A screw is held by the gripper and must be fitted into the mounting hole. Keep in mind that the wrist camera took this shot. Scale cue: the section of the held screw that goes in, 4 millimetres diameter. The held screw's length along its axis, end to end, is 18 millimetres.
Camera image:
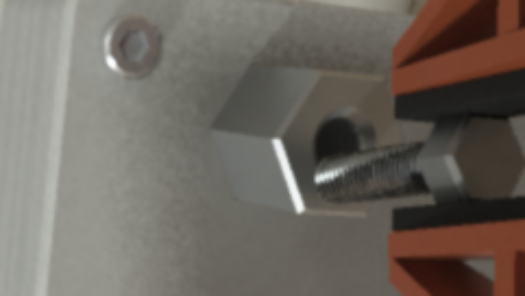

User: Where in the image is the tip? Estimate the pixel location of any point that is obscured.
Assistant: (333, 179)
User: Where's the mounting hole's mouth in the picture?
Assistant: (344, 145)
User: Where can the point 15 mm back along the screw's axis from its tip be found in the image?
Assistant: (460, 163)
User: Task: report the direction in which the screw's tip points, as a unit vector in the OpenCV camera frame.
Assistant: [-0.39, 0.01, 0.92]
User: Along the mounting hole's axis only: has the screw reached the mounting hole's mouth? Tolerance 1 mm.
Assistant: yes
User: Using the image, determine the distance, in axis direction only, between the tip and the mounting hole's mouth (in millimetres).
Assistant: 0.5 mm
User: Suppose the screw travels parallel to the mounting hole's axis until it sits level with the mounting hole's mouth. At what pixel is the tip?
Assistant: (330, 179)
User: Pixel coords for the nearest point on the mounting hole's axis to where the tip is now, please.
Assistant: (348, 145)
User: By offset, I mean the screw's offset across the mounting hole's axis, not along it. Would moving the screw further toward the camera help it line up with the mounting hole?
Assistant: No
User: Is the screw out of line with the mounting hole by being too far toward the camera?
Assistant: Yes
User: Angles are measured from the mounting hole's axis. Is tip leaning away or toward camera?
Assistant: away
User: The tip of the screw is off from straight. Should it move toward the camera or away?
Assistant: toward
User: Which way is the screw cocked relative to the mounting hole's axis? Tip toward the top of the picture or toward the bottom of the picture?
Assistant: down
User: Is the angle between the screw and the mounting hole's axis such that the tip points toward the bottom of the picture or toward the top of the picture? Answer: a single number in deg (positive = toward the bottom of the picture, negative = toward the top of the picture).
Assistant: 11
